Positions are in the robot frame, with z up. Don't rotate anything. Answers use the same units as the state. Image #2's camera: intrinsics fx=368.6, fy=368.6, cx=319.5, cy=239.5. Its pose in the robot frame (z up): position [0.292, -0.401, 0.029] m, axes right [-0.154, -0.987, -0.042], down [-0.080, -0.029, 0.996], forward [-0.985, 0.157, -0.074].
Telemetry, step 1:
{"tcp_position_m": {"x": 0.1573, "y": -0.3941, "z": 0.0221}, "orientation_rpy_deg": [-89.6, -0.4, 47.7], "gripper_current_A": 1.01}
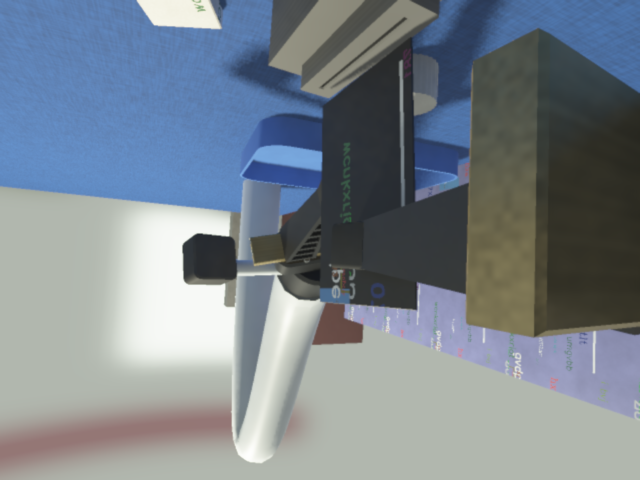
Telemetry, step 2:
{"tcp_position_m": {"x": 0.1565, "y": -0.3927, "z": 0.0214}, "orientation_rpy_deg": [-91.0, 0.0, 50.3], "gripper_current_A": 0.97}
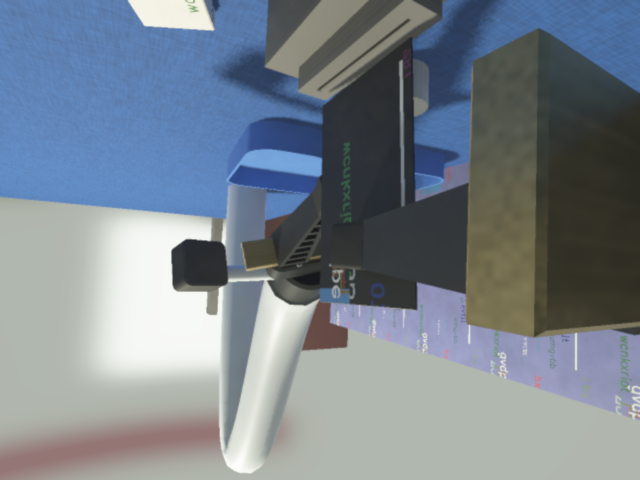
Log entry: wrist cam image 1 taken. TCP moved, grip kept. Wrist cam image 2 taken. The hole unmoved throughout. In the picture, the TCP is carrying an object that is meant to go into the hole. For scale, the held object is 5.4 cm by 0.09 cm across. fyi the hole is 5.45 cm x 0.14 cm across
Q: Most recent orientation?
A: [-91.0, 0.0, 50.3]
